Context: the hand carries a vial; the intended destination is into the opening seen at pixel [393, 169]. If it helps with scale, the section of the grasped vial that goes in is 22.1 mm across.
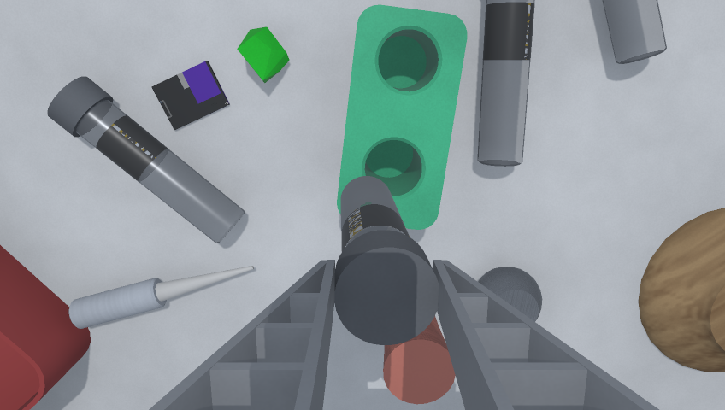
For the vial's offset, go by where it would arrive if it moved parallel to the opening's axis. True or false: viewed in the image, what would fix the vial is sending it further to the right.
True
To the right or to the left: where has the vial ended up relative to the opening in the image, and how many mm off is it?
To the left, 12.2 mm
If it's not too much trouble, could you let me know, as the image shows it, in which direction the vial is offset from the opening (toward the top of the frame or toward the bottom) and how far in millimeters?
Toward the bottom of the frame, 12.6 mm
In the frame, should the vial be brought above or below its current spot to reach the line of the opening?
Above
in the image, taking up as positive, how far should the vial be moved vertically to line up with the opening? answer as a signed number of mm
+12.6 mm
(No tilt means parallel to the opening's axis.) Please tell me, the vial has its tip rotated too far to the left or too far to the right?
Too far to the left.
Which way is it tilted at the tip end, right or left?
left
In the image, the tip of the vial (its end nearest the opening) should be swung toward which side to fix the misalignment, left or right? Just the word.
right
